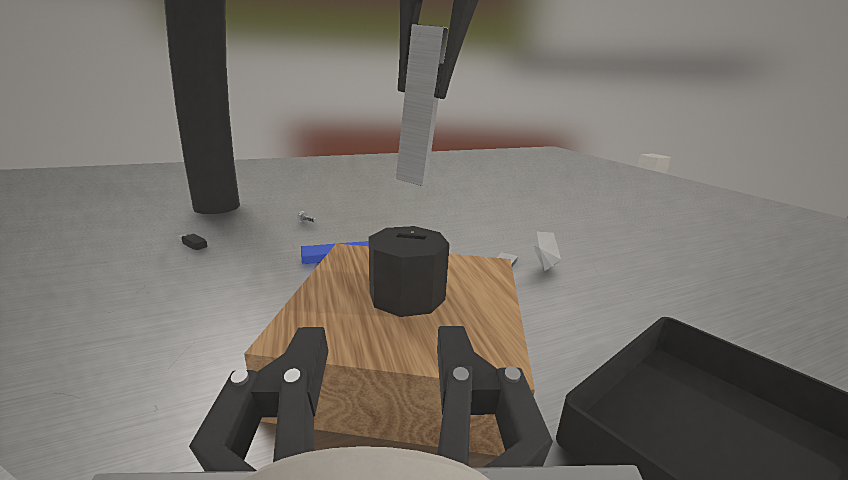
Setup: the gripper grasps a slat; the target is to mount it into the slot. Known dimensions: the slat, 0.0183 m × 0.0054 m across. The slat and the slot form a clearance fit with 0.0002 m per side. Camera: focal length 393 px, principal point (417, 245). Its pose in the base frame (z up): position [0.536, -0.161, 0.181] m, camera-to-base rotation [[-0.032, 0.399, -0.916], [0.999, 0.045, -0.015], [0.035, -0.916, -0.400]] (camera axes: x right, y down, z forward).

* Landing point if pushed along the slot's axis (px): (409, 236)
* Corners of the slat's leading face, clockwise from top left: (395, 179), (400, 177), (426, 184), (422, 186)
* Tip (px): (411, 181)
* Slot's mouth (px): (410, 236)
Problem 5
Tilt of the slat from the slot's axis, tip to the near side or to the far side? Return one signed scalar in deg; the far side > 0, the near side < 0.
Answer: +1
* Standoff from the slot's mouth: 35.5 mm
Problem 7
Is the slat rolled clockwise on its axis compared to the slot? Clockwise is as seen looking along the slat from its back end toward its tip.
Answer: Yes
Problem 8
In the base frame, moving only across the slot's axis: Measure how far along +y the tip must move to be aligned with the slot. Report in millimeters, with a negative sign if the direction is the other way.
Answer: +0.9
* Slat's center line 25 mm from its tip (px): (416, 139)
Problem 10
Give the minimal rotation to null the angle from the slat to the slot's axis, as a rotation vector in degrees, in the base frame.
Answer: [5, -1, 0]
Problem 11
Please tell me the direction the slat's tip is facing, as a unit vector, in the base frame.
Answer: [-0.01, -0.09, -1.00]
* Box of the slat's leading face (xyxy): [395, 177, 426, 186]
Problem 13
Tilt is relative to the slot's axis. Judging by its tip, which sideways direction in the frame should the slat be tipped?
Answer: Right
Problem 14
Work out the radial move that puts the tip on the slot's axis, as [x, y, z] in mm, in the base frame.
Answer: [-1.2, 0.9, 0.0]
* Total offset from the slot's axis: 1.5 mm
